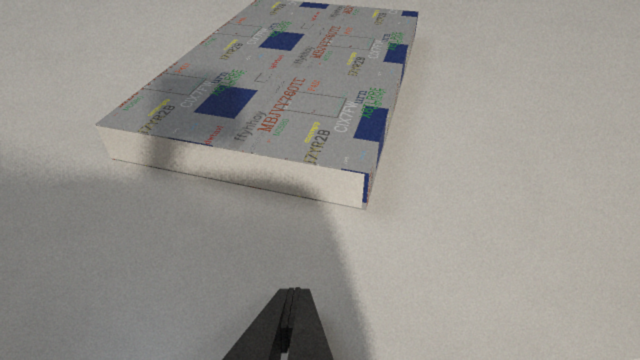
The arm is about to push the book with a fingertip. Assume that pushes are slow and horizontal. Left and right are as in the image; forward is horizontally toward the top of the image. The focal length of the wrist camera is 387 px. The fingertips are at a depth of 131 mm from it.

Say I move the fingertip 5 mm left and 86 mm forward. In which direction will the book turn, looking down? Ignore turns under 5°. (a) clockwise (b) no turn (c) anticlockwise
b

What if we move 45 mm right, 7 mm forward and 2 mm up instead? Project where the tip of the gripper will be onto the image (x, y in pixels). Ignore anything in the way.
(424, 275)

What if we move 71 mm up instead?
(277, 119)
